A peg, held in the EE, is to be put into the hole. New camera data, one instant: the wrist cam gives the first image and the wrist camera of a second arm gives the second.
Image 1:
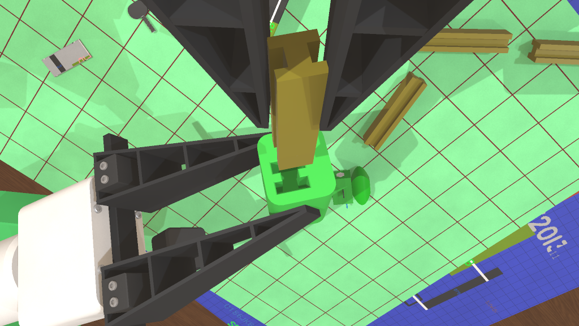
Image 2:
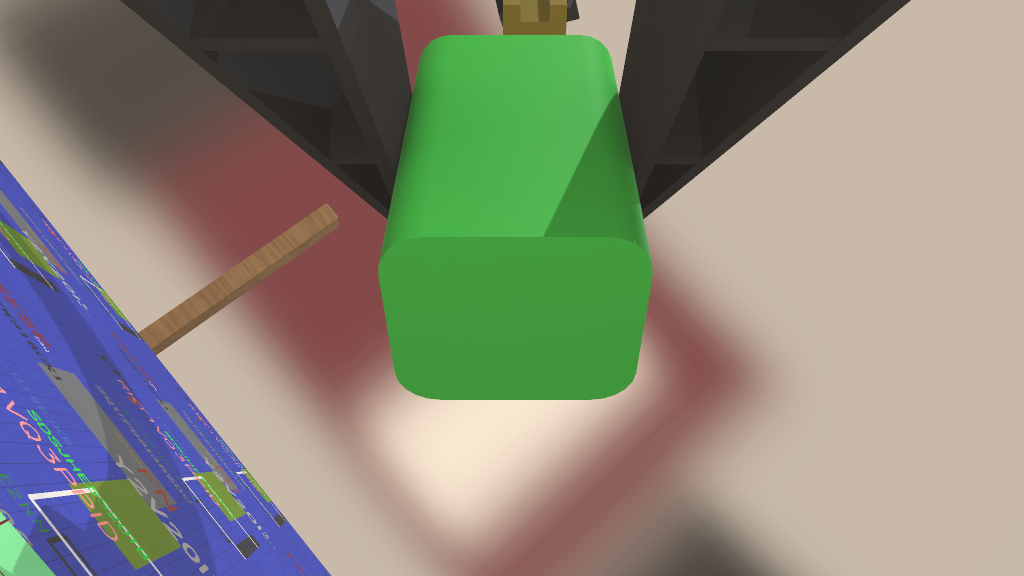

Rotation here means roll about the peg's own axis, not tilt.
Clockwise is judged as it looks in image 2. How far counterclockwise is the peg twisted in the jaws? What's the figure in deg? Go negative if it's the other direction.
-15
